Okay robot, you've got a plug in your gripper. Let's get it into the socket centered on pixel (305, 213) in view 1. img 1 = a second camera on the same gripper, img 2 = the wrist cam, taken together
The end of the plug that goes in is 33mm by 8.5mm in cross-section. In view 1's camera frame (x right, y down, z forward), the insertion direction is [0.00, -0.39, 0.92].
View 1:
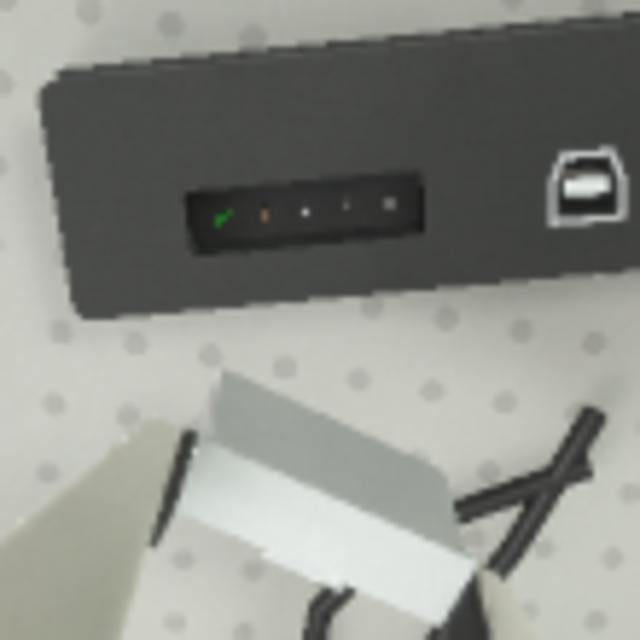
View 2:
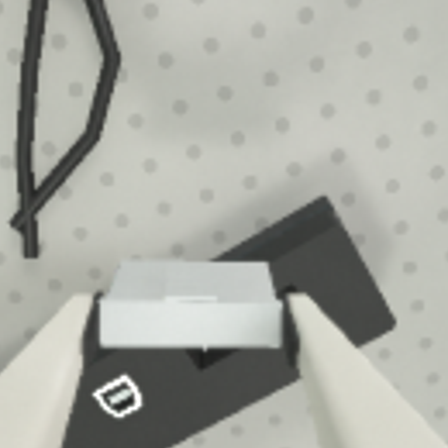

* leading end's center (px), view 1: [322, 447]
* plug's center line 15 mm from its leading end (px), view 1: [323, 490]
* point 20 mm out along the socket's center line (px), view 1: [303, 238]
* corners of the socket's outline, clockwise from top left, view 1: [182, 192], [422, 169], [426, 235], [191, 257]
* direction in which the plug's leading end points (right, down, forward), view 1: [-0.01, -0.42, 0.91]
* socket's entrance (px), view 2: [245, 328]
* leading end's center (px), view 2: [193, 278]
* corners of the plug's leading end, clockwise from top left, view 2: [119, 260], [267, 261], [266, 297], [120, 296]
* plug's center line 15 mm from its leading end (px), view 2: [191, 301]
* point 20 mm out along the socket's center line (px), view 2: [250, 361]
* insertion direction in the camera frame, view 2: [0.00, -0.39, 0.92]
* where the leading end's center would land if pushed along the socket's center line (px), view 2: [192, 246]
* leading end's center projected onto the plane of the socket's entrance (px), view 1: [322, 394]

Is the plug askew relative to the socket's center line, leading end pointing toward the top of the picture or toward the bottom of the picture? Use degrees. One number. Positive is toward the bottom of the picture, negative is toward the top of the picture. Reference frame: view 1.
-2

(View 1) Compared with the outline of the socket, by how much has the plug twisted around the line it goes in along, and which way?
Clockwise, 32°.

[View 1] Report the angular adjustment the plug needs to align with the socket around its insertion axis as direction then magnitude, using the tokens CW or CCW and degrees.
CCW 32

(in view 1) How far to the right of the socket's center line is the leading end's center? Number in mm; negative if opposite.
2.4

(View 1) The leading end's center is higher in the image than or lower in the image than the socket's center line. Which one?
lower
